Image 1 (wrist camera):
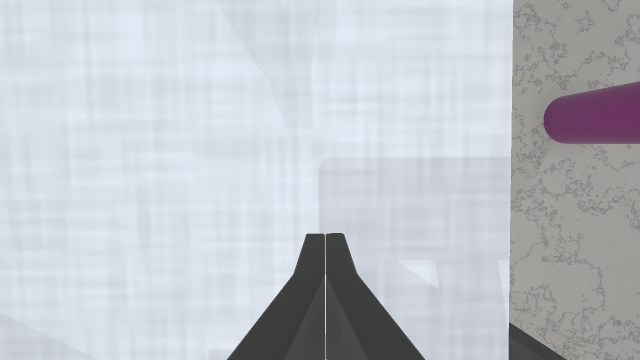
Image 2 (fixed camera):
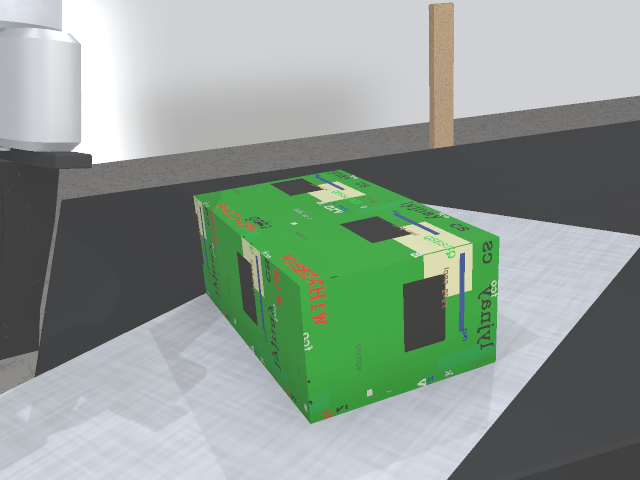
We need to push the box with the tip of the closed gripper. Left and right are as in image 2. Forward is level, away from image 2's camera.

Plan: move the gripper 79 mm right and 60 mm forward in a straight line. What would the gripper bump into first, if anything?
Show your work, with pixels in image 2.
Path of the gripper's tip: (13, 352) to (194, 293)
Height above the table: 56 mm to 56 mm
Nothing is in the way.
Answer: Nothing
